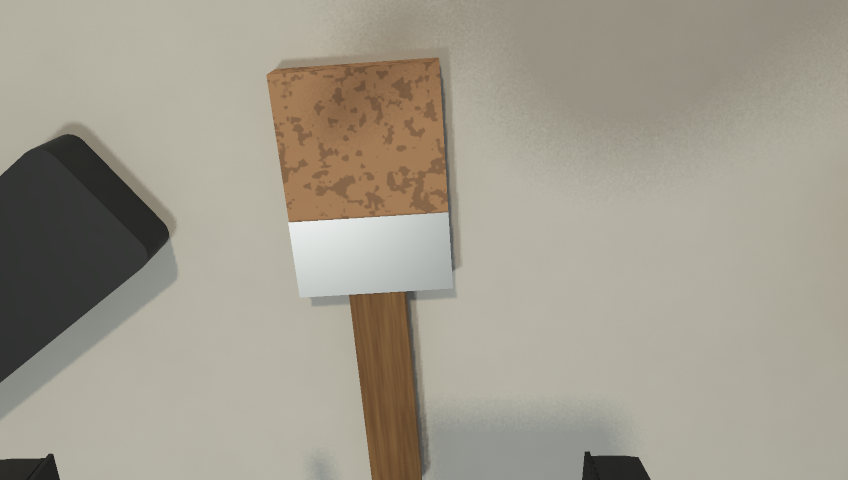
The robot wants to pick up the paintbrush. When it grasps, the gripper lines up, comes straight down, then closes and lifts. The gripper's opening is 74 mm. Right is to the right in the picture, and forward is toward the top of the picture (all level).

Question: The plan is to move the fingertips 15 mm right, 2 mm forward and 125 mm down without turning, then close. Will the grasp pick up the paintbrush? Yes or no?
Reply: No

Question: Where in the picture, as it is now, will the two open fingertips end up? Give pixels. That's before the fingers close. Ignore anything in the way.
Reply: (308, 195) and (546, 193)
